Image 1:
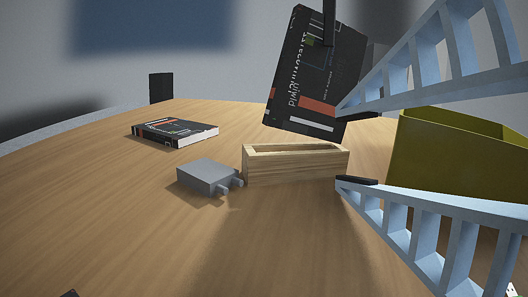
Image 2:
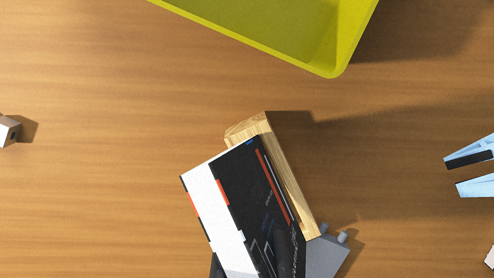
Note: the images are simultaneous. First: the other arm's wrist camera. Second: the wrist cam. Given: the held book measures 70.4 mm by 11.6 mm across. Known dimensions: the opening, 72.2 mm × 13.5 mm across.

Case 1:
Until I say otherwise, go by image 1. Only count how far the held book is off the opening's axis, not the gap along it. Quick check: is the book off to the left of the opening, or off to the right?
It's off to the right.
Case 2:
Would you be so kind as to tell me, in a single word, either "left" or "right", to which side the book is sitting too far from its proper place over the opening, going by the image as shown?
right
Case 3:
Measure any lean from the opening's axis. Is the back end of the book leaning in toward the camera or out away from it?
away
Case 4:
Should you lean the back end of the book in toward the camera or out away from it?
toward
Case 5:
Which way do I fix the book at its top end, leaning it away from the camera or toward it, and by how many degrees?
Toward the camera, 11°
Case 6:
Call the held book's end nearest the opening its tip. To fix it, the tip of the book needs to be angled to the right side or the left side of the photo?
It needs to be angled to the right side.
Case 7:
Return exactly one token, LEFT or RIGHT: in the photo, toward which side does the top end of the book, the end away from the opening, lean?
RIGHT
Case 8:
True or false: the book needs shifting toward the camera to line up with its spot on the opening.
True
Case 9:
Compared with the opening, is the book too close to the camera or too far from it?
Too far
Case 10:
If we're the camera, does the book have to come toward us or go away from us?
toward us
